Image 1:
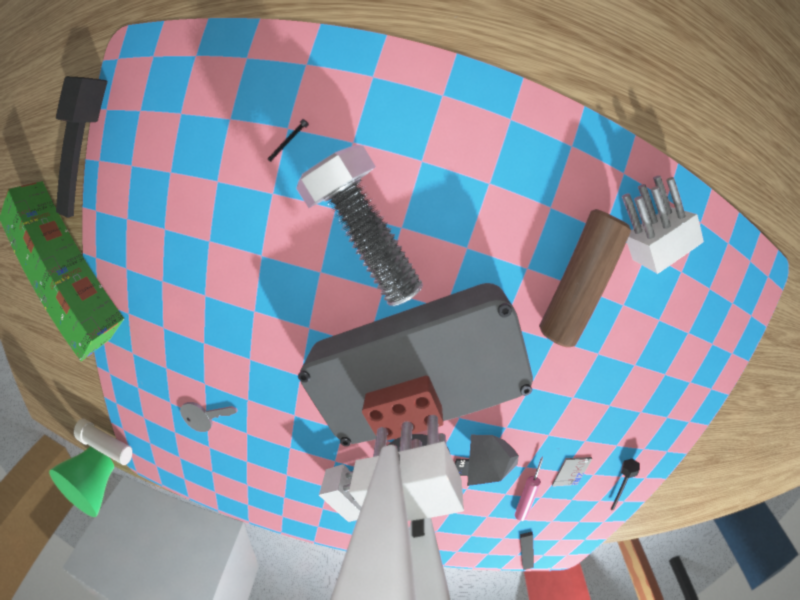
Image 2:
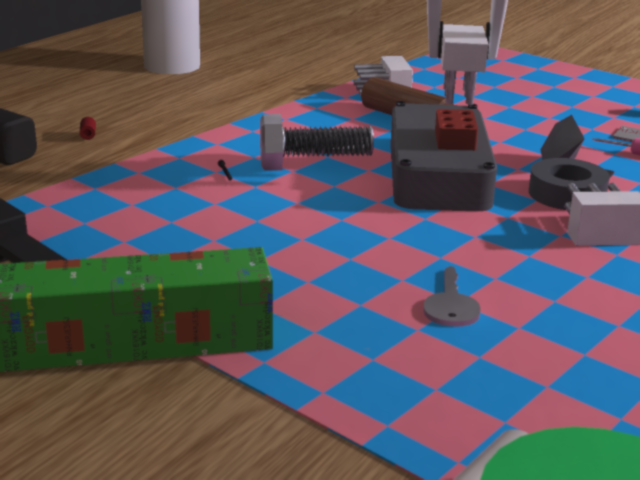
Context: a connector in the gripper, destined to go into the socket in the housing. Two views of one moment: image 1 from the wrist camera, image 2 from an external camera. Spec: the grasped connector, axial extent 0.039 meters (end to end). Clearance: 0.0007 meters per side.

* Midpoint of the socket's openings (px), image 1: [402, 418]
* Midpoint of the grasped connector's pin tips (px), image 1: [411, 434]
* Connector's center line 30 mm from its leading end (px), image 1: [408, 485]
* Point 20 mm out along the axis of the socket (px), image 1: [401, 447]
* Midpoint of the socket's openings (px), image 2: [456, 118]
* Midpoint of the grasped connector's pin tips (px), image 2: [458, 96]
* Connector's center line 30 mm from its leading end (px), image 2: [462, 48]
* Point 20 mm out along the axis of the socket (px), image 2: [459, 87]
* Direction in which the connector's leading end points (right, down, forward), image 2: [-0.03, 0.88, 0.47]
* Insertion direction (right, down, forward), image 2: [-0.02, 0.89, 0.45]
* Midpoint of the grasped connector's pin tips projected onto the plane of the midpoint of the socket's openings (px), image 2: [456, 116]
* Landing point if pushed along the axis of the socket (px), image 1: [412, 415]
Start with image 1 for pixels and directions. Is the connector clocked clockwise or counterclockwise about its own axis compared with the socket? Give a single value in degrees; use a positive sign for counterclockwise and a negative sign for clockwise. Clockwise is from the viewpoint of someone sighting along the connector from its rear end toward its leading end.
-0.5
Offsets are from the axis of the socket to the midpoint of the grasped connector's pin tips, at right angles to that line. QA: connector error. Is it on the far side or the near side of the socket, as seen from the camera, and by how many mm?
Near side, 2 mm
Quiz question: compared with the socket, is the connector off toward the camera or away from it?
Toward it
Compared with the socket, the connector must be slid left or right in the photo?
Left
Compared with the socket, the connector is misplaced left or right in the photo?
Right
